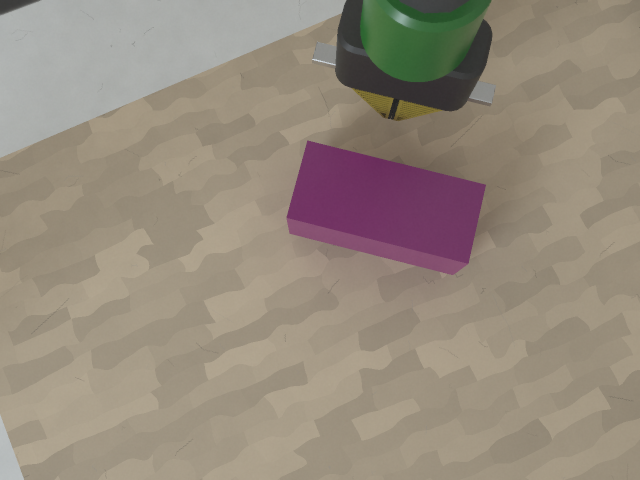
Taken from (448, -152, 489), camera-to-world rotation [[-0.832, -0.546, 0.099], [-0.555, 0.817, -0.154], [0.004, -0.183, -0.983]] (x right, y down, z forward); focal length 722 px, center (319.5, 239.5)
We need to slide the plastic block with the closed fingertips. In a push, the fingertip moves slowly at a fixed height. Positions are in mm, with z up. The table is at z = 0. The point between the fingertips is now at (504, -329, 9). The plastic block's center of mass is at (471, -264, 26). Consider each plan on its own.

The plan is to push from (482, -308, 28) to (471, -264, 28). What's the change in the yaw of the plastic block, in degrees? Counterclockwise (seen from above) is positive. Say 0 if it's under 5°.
0

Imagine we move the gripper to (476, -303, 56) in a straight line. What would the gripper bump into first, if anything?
Nothing

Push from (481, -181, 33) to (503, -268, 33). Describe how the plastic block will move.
It slides, and turns clockwise by about 35° (seen from above).

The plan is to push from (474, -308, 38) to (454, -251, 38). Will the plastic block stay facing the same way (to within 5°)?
No
